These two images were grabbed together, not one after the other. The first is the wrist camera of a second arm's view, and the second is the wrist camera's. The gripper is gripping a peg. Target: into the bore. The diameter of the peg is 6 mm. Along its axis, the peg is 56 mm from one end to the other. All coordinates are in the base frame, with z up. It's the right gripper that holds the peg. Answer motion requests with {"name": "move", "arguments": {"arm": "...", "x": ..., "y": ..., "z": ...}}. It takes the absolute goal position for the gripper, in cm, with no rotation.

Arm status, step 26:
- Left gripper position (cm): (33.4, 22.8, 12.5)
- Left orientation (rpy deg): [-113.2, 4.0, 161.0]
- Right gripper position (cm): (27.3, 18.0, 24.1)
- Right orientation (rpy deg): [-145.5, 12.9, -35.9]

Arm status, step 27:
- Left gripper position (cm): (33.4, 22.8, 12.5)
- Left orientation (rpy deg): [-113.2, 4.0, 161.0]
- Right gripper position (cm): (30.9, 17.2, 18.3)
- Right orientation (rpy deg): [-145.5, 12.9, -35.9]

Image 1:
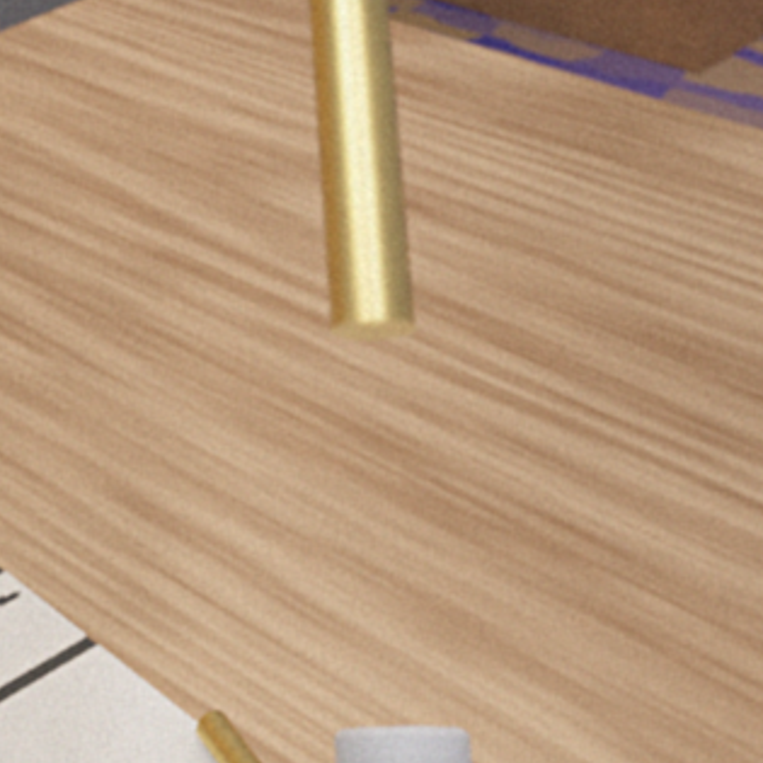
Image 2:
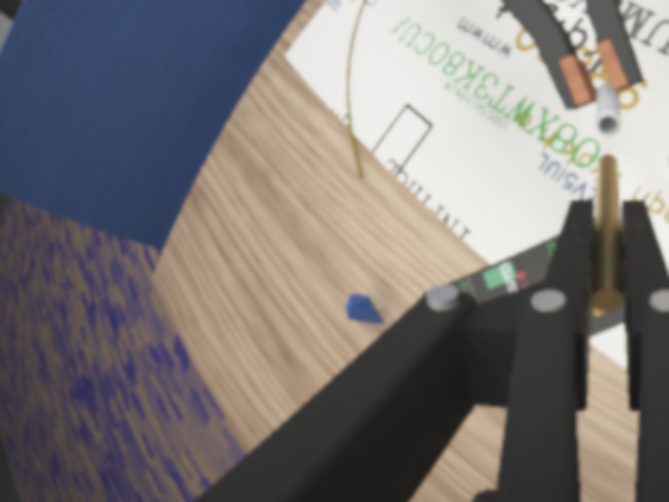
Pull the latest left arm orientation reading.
[-113.2, 4.0, 161.0]
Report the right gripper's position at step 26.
(27.3, 18.0, 24.1)
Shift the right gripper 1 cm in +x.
{"name": "move", "arguments": {"arm": "right", "x": 31.9, "y": 17.2, "z": 18.3}}
